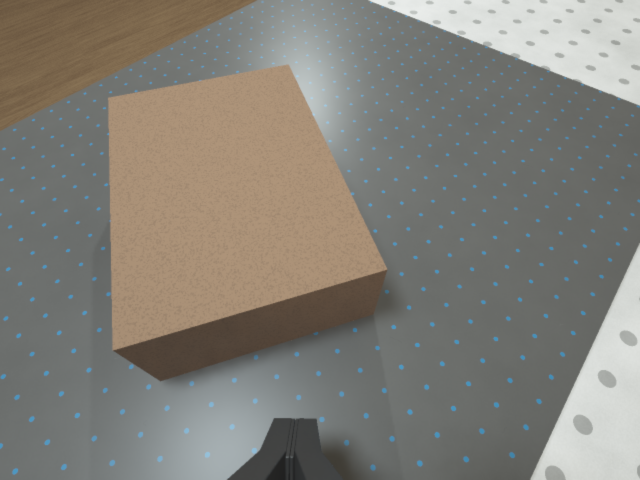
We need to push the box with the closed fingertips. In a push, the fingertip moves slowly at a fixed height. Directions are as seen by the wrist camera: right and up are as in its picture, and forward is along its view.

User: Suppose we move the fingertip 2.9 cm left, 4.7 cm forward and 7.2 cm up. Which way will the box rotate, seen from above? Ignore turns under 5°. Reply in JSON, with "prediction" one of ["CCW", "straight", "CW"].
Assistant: {"prediction": "straight"}
